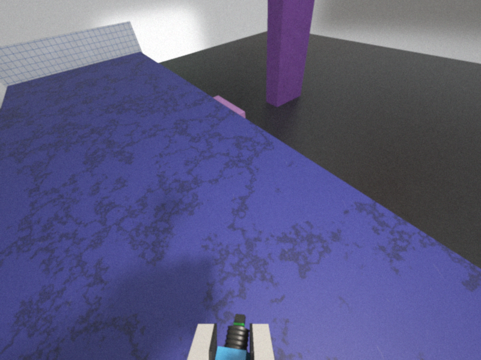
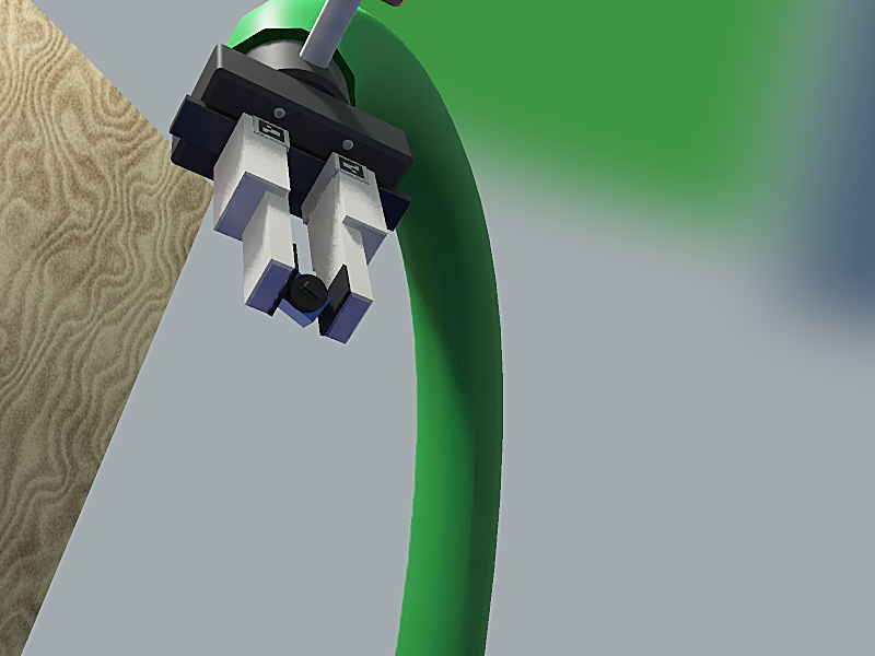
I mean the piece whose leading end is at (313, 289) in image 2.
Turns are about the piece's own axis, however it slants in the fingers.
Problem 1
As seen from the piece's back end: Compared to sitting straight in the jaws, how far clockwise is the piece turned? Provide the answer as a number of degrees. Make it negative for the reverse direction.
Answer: -19
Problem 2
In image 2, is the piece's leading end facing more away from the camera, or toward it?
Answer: Toward
